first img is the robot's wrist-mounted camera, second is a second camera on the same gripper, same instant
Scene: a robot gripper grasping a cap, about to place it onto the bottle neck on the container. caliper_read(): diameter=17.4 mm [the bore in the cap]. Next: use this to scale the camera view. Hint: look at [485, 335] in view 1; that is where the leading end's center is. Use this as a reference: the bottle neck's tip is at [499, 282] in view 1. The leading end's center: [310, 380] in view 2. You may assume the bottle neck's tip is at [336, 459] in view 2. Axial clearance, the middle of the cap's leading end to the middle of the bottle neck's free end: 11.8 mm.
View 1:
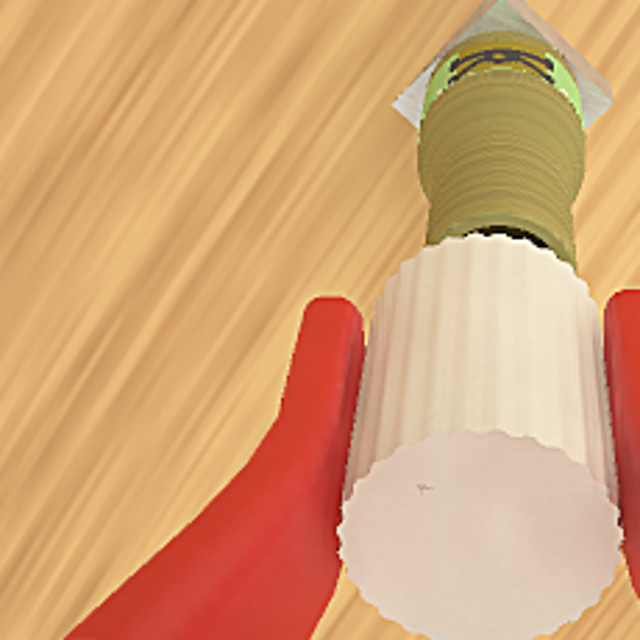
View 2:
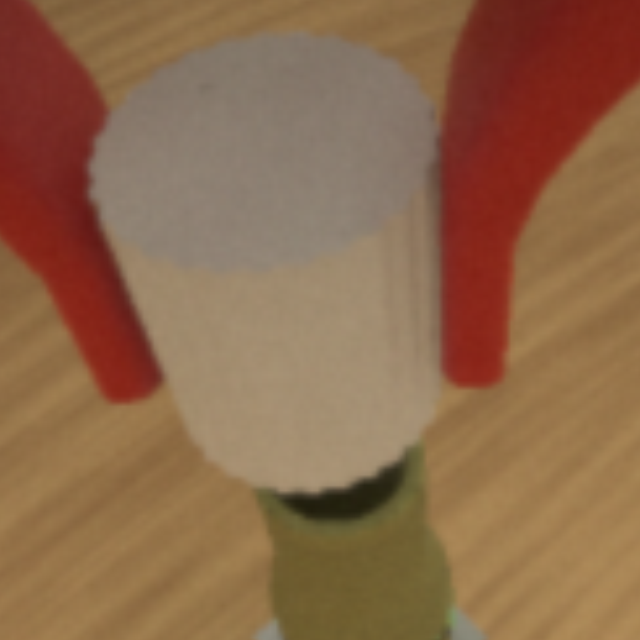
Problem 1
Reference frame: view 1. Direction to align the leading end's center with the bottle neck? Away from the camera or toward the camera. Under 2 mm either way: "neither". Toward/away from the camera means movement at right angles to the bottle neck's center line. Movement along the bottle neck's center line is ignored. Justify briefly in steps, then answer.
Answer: View 1: leading end at [485, 335], bottle neck at [499, 282]
View 2: leading end at [310, 380], bottle neck at [336, 459]
Let g be the gap along the axis, d the offset away from view 1's camera, and s the offset to the right in view 1
s ≈ -1.2 mm
In view 1 it looks 4.8 mm out along the axis: 0.49 g + 0.87 d + 0.01 s = 4.8
In view 2 it looks 6.9 mm out along the axis: 0.48 g - 0.85 d - 0.21 s = 6.9
Solving: g = 11.8 mm, d = -1.1 mm
Final answer: neither
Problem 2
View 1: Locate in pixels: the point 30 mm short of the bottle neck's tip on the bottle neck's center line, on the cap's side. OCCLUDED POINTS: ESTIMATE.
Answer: [497, 467]
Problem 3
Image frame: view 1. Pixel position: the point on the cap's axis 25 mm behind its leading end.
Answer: [481, 509]
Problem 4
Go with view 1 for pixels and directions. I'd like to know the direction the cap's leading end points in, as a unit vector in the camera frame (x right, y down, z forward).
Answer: [-0.04, -0.51, 0.86]
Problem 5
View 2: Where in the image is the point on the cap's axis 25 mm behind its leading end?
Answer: [270, 184]
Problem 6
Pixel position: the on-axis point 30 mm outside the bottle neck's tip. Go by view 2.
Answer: [298, 259]
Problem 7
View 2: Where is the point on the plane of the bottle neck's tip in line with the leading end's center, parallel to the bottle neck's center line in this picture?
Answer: [324, 447]
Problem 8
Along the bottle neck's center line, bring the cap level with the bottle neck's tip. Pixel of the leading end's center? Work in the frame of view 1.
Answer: [487, 272]
